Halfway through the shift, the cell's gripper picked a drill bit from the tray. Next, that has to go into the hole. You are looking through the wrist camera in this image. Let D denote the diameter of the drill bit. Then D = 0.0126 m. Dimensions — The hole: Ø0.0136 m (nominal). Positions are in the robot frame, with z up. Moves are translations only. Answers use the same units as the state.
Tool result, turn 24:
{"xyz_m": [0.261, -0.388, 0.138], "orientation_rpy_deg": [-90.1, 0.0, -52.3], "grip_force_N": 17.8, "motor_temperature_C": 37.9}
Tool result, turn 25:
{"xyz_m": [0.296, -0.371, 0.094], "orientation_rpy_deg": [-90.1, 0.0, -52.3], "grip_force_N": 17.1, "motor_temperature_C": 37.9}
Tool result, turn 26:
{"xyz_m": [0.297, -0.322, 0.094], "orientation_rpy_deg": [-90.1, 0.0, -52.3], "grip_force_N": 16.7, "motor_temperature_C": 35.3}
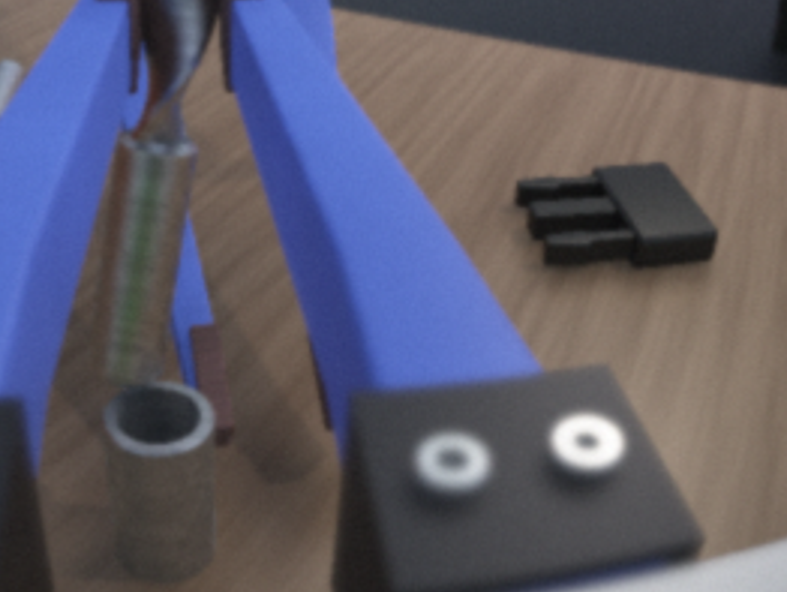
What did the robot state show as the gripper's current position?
[0.297, -0.322, 0.094]
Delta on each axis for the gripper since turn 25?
[0.001, 0.049, 0.000]
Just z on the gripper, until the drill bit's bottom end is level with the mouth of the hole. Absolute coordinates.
[0.297, -0.322, 0.092]
